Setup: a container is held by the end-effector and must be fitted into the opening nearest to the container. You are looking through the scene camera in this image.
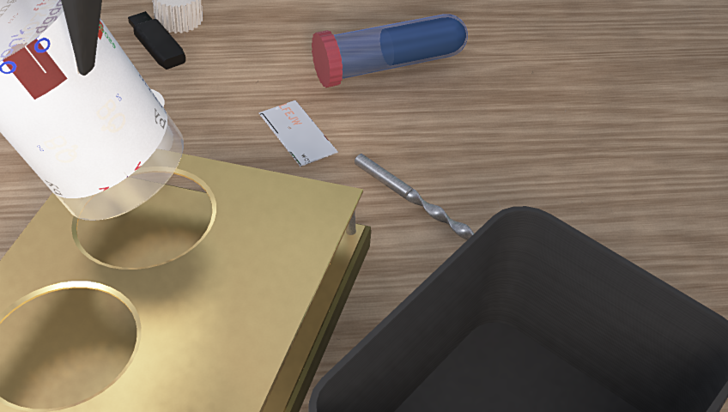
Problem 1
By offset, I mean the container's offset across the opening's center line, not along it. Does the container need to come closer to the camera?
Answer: No.

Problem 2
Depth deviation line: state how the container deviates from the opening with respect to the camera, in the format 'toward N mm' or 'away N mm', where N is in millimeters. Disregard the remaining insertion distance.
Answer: toward 2.0 mm

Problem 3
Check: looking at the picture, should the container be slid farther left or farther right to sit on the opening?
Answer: Farther right

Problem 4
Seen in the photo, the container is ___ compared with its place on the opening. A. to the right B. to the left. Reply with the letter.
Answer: B

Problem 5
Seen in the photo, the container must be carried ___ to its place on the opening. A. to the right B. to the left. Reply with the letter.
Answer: A

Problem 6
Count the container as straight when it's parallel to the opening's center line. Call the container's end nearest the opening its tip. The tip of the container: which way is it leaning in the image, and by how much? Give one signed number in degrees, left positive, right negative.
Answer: -18.7°

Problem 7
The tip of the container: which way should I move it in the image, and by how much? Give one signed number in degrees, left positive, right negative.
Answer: 18.7°

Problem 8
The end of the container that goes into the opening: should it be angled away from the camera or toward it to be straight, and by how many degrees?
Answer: Away from the camera, 7.6°

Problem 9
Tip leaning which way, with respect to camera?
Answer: Toward the camera.
